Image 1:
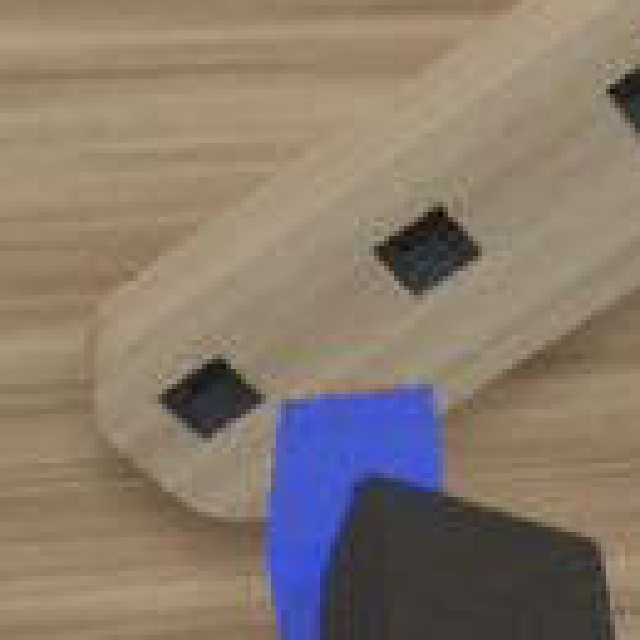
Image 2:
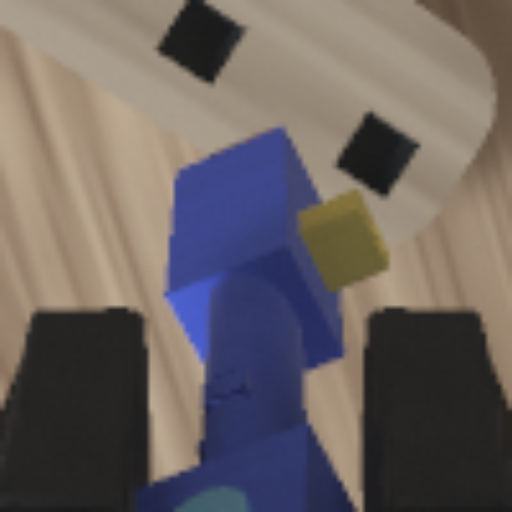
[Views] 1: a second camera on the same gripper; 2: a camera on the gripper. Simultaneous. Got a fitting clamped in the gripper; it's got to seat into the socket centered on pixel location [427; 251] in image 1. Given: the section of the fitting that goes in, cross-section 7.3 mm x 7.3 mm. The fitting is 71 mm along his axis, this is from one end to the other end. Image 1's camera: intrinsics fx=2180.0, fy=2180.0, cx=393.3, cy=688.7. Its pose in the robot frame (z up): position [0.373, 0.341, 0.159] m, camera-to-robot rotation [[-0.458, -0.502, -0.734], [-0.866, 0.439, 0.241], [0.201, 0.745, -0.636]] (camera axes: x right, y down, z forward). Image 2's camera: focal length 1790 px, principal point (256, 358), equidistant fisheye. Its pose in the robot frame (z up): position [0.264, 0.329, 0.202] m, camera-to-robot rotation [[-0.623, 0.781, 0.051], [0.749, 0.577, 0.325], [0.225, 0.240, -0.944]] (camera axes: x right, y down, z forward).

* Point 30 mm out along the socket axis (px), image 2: (263, 61)
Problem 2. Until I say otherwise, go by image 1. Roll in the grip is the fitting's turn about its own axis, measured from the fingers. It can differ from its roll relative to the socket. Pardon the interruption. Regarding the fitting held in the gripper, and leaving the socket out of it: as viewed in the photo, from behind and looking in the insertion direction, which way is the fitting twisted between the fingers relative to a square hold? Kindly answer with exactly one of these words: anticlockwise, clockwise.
anticlockwise
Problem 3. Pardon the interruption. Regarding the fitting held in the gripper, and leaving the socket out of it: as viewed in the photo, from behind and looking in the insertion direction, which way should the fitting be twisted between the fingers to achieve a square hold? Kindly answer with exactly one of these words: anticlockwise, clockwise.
clockwise
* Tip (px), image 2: (255, 170)
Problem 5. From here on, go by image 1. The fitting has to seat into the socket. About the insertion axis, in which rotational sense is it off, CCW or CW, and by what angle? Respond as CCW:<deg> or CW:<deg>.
CW:29.4
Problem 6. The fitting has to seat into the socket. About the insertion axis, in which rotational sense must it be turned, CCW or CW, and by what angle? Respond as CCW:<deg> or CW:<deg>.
CCW:29.4
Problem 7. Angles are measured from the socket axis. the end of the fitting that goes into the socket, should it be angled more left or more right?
left
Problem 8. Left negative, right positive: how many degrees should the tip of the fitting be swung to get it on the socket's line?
-6.5°
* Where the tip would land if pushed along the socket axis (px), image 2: (205, 139)
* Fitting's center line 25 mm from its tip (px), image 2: (255, 296)
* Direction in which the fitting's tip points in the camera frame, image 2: [0.00, -0.52, 0.85]
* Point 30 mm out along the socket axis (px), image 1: (507, 484)
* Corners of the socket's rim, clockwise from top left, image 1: (370, 250), (439, 202), (484, 253), (416, 299)
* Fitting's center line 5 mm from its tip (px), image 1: (365, 451)
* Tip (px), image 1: (365, 424)
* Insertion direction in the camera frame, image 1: [-0.20, -0.75, 0.64]
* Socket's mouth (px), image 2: (201, 39)
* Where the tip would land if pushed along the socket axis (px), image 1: (310, 231)
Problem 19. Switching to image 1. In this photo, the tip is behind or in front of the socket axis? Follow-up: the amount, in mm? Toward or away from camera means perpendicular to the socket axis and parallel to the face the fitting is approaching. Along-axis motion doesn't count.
In front, 6 mm
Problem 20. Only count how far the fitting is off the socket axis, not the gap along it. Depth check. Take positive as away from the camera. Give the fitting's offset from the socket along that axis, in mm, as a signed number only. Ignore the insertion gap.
-6
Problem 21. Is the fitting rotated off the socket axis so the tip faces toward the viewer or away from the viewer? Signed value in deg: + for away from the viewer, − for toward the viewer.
20.4
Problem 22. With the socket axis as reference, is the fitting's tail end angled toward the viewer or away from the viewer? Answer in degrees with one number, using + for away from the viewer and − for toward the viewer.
-20.4
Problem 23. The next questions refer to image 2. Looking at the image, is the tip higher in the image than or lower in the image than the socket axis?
Lower
